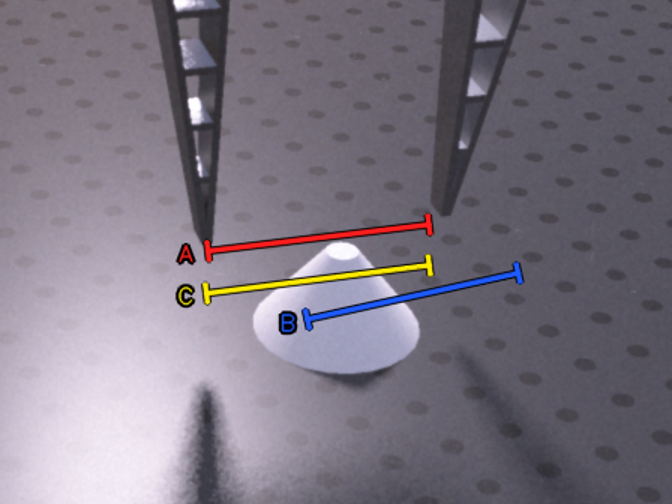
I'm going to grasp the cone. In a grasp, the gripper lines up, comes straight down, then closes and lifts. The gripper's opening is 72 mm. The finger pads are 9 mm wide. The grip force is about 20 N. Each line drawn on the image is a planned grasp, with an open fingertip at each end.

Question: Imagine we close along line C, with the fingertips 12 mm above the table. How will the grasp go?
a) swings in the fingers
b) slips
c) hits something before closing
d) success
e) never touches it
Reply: b
